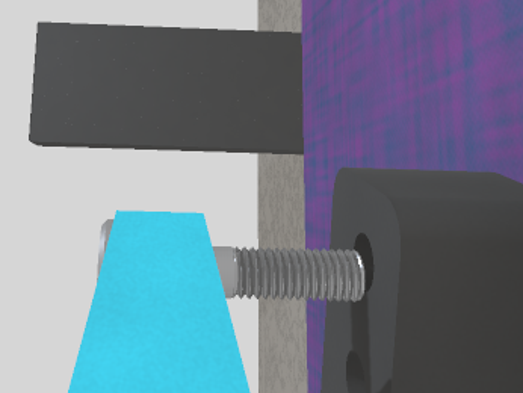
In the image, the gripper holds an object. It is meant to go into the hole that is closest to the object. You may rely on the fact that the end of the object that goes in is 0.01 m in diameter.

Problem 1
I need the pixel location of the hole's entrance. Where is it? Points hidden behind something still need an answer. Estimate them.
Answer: (363, 262)

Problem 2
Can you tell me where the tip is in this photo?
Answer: (357, 275)

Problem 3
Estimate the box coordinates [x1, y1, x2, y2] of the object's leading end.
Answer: [349, 250, 365, 300]

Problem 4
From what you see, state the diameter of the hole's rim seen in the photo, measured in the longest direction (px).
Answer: 60

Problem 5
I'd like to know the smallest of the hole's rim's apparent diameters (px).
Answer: 20

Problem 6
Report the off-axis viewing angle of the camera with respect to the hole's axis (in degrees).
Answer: 70

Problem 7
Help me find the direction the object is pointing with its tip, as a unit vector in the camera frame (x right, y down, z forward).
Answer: [1.00, 0.04, 0.04]

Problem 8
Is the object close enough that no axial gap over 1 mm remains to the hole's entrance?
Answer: Yes

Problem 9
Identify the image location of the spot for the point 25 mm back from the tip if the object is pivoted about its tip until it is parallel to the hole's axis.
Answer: (232, 272)

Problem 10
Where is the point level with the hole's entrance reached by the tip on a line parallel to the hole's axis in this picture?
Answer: (357, 275)

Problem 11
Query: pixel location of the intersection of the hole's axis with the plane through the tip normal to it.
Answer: (362, 262)

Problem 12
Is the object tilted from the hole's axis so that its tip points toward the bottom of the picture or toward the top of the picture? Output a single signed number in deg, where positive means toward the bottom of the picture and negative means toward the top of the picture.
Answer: 0

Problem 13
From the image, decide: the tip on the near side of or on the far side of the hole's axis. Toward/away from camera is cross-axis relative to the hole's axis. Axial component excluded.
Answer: Far side

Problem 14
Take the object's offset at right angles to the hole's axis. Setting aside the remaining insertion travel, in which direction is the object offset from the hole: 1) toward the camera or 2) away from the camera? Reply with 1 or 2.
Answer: 2

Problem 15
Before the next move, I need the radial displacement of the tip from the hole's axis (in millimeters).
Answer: 4
